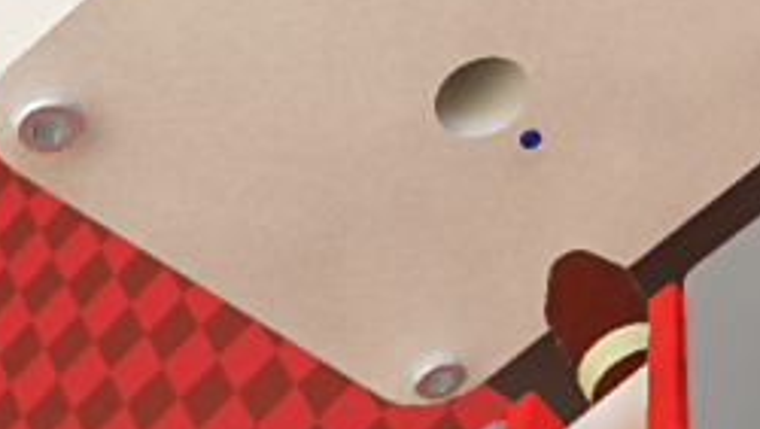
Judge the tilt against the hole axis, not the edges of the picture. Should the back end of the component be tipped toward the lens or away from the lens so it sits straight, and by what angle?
Toward the lens, 2.2°
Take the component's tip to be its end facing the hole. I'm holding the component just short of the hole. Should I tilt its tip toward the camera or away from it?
Away from the camera.
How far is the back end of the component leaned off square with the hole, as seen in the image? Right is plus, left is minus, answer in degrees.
2.7°
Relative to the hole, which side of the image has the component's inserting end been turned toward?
Left
